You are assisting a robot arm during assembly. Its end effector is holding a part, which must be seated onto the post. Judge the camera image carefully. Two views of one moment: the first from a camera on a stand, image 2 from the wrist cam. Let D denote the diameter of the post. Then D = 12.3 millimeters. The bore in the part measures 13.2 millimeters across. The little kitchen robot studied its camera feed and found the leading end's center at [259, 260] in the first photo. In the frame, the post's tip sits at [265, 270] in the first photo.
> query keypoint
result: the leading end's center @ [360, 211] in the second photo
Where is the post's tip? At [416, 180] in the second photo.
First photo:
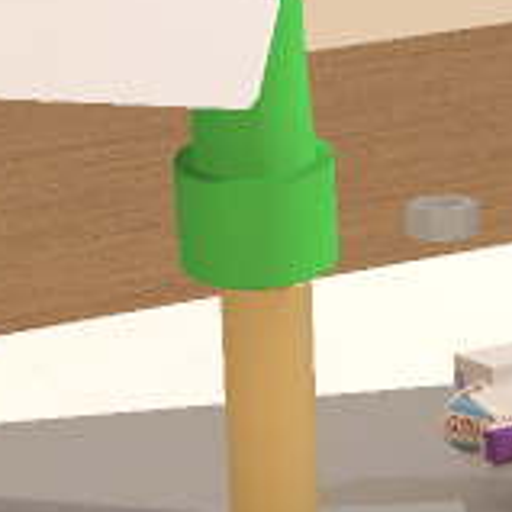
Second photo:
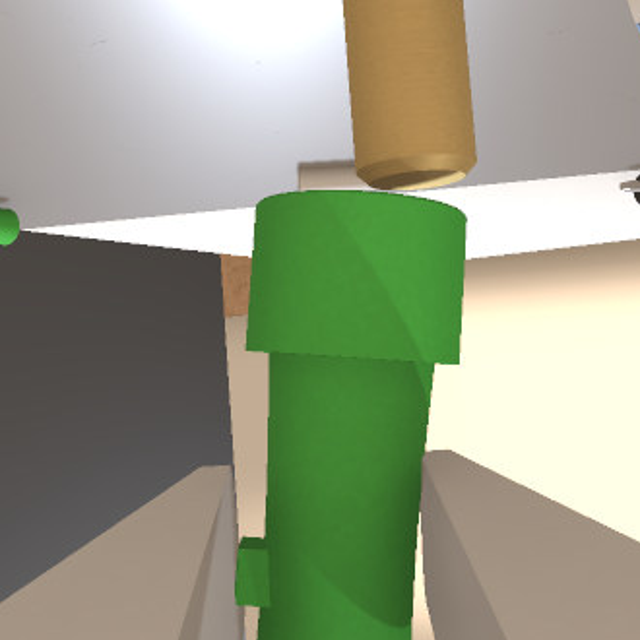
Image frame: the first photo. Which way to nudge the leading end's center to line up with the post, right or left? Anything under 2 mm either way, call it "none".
none

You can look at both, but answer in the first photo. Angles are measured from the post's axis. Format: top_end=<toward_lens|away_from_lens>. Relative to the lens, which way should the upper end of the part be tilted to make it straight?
top_end=away_from_lens

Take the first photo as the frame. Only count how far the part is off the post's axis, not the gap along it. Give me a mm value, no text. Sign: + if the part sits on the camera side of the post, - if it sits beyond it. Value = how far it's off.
6.0
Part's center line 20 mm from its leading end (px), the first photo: [251, 118]
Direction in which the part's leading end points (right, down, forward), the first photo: [0.05, 0.93, 0.37]
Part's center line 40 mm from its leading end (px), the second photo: [335, 621]
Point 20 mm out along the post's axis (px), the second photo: [432, 378]
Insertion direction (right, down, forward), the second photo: [-0.07, -1.00, 0.06]
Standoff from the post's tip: 2.9 mm
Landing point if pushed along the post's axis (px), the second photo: [358, 183]
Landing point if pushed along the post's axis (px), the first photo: [260, 281]

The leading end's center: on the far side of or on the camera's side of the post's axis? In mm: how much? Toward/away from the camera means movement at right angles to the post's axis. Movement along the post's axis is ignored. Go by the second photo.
Camera's side, 1.5 mm
